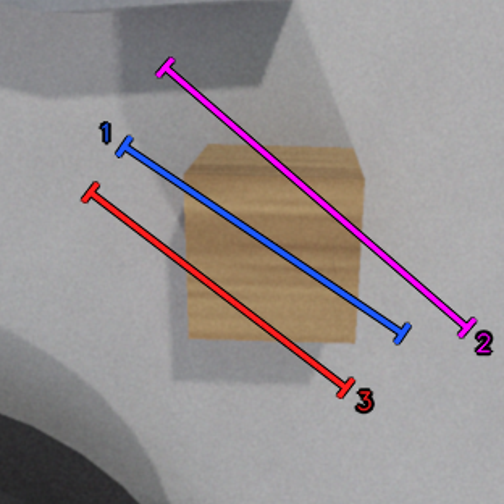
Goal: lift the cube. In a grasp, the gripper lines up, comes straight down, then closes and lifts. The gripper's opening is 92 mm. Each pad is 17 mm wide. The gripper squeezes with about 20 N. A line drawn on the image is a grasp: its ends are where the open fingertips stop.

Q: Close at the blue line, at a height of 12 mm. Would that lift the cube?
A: Yes.
